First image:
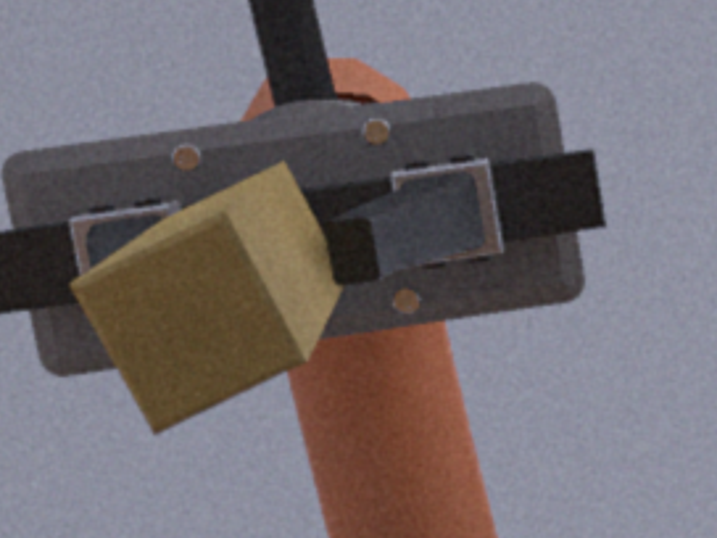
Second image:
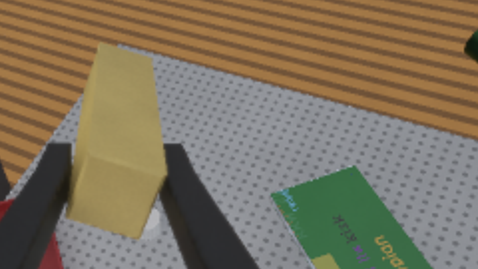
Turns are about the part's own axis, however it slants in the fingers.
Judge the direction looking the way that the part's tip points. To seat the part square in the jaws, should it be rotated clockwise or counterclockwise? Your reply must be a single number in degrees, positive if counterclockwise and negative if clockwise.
18
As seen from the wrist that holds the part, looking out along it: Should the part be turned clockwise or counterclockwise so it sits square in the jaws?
Counterclockwise
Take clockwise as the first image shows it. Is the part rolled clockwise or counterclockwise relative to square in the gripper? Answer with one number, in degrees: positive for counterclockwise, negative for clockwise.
18
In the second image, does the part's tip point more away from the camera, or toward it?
Away
